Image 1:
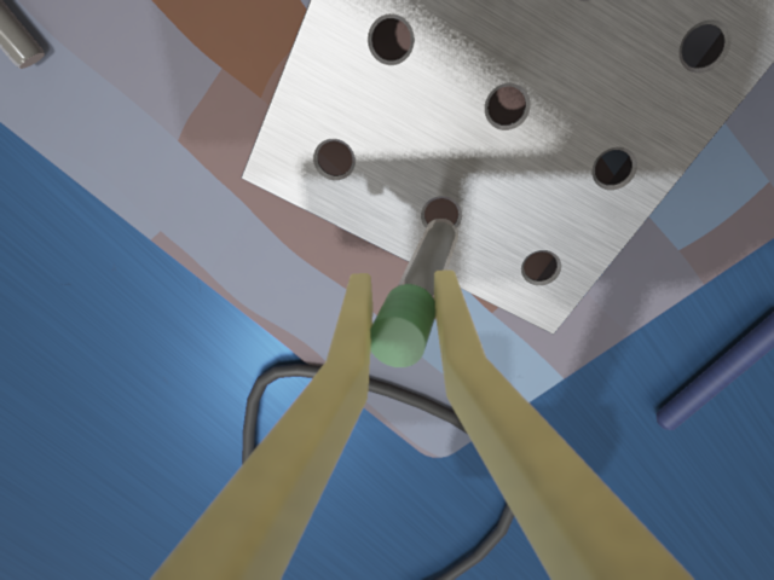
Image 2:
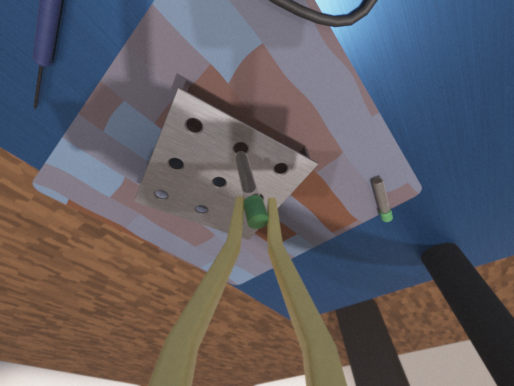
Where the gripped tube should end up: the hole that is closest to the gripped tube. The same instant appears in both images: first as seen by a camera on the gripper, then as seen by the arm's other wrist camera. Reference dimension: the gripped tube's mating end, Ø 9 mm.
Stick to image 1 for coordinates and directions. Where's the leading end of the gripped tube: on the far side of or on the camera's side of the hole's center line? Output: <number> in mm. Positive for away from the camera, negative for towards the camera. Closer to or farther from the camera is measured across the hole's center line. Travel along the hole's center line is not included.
1
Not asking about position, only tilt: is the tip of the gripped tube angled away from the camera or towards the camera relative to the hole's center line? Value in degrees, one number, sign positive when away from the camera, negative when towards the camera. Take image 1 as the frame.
2
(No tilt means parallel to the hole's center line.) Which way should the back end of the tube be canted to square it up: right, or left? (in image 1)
It should be canted right.
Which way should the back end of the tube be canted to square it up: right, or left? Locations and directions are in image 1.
It should be canted right.
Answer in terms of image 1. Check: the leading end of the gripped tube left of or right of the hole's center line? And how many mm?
0 mm
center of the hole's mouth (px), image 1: (441, 215)
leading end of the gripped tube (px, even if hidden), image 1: (442, 233)
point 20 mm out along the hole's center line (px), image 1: (442, 243)
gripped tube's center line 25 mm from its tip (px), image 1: (426, 271)
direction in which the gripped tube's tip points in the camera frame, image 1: [0.23, -0.45, 0.86]
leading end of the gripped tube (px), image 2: (240, 156)
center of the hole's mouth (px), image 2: (240, 149)
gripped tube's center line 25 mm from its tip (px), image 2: (247, 181)
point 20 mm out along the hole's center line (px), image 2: (240, 166)
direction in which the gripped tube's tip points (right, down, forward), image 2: [-0.20, -0.67, 0.71]
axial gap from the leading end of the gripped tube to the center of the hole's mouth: 10 mm
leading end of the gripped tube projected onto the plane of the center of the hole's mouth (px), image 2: (240, 148)
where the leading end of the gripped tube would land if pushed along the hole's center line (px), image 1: (441, 219)
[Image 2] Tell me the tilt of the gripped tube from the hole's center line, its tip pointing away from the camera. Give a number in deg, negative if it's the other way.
-1
